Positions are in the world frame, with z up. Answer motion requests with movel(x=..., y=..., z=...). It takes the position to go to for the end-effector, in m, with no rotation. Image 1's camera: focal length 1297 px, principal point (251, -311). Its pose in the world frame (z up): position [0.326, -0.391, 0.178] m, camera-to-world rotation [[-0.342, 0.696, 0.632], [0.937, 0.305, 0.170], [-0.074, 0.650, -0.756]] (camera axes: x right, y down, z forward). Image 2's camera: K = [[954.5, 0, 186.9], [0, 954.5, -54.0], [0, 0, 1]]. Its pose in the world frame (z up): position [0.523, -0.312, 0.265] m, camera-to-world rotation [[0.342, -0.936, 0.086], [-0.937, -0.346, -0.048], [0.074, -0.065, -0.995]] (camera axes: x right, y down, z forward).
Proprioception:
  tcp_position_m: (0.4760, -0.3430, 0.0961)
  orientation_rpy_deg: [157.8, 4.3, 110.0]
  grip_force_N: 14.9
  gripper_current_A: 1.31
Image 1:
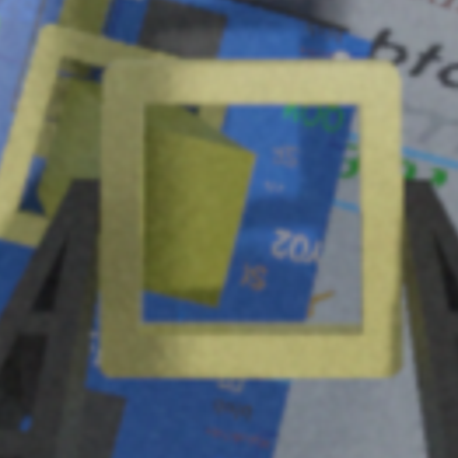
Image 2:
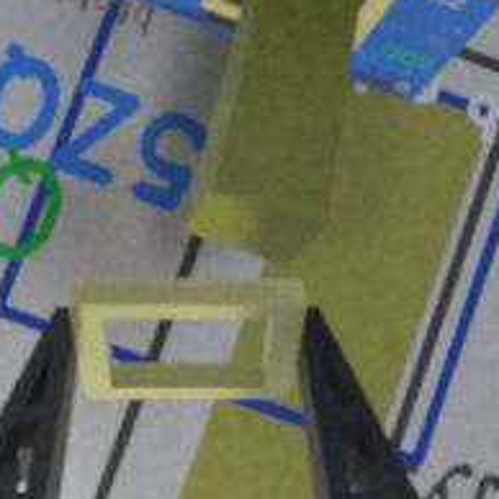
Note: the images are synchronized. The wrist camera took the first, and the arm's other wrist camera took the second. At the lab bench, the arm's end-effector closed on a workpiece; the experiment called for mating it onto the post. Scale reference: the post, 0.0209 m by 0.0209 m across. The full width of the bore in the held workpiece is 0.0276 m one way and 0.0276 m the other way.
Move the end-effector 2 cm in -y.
movel(x=0.4760, y=-0.3630, z=0.0961)

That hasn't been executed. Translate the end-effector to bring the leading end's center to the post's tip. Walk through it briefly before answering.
Now at (0.4760, -0.3430, 0.0961)
Move by (0.0188, -0.0062, -0.0066)
x: 0.4760 + 0.0188 = 0.4948
y: -0.3430 - 0.0062 = -0.3492
z: 0.0961 - 0.0066 = 0.0895
Answer: movel(x=0.4948, y=-0.3492, z=0.0895)
